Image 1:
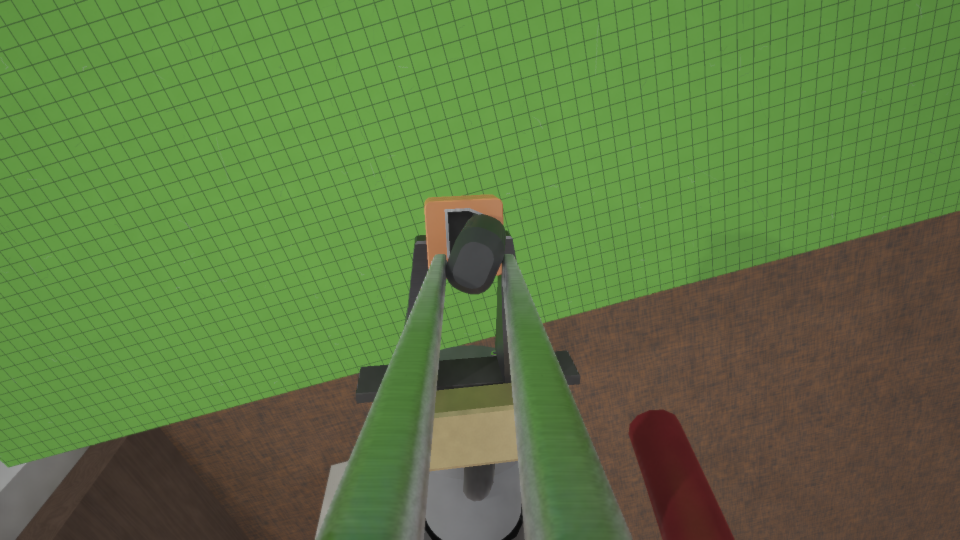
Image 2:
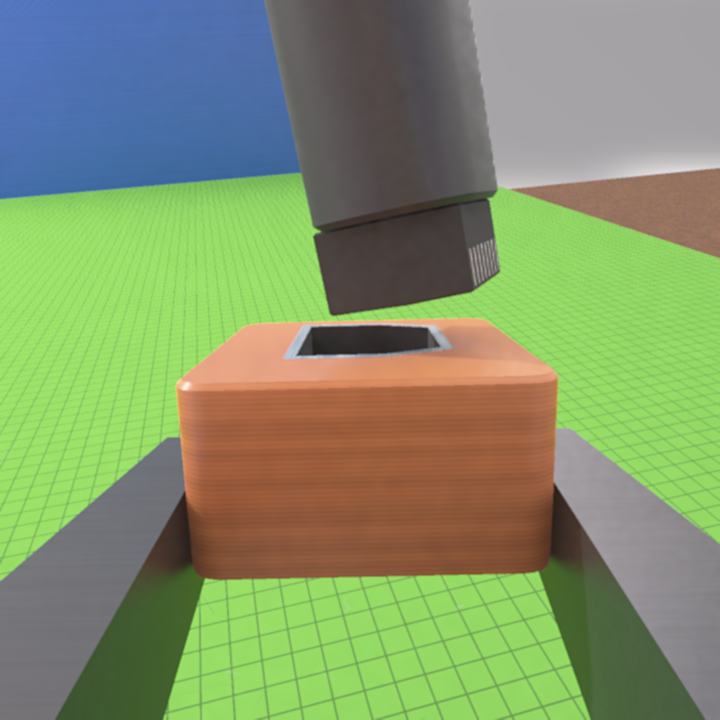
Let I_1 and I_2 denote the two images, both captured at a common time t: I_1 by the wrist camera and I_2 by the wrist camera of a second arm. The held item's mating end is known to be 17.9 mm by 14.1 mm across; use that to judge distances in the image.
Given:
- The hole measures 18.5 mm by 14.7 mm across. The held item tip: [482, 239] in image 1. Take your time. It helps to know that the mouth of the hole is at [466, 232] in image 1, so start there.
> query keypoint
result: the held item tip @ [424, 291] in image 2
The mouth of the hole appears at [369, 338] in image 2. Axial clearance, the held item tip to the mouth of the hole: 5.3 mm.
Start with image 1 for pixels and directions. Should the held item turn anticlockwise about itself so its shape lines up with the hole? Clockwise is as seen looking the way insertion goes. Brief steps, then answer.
Across its tip, its midline runs from [466, 232] to [497, 245]
Matched to the hole, that would run from [465, 239] to [499, 238]
So it's rolled about 24° clockwise
Answer: Yes
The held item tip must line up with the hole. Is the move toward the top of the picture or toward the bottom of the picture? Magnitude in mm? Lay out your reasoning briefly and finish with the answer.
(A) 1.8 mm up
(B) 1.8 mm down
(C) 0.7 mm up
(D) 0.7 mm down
Tip at [482, 239], hole at [466, 232]
Gap along the axis ≈ 5.3 mm
Pushed straight in, it lands at [480, 236]
Its miss has a component of 4.3 px toward the bottom of the picture
Scale that way ≈ 2.34 px/mm
Offset = 4.3 / 2.34 = 1.8 mm
Answer: A
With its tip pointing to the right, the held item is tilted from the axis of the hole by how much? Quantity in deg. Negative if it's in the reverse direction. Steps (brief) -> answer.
Tip at [482, 239]
30 mm back along its center line: [476, 254]
If it were straight, that would be at [491, 254]
The difference has a component of 14.8 px to the left
At about 2.82 px/mm, that's 14.8 / 2.82 = 5.2 mm
Its tail end leans asin(5.2 / 30) = 10° that way, so its tip points to the right
Answer: +10
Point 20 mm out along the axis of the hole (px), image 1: [470, 241]
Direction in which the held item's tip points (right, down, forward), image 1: [0.08, -0.24, 0.97]
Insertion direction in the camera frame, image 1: [-0.10, -0.24, 0.96]
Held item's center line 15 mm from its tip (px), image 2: [398, 148]
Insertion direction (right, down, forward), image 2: [0.03, 0.98, 0.21]
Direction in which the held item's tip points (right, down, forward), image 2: [0.20, 0.96, 0.20]
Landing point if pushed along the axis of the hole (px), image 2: [424, 340]
